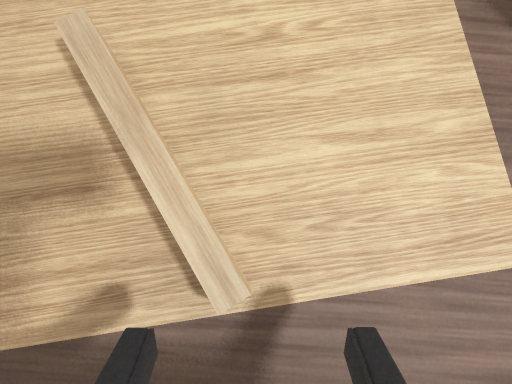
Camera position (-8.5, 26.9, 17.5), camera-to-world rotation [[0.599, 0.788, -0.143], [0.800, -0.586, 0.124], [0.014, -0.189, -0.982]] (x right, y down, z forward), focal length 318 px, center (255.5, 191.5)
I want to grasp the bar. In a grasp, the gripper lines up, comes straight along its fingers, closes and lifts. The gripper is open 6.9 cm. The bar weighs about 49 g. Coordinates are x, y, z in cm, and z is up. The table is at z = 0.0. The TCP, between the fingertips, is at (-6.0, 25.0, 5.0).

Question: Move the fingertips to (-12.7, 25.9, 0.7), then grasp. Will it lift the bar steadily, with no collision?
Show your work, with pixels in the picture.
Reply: Open fingertips: (125, 199) and (255, 199)
Their height above the table: 0.7 cm
Way in: clear.
The fingers overlap it by 3.2 cm from their tips.
Width at the pads: 3.3 cm
Once gripped, the pads press on it head-on.
Weight: about 49 g
Center of mass: (153, 156)
The pads can hold that.
Answer: Yes.
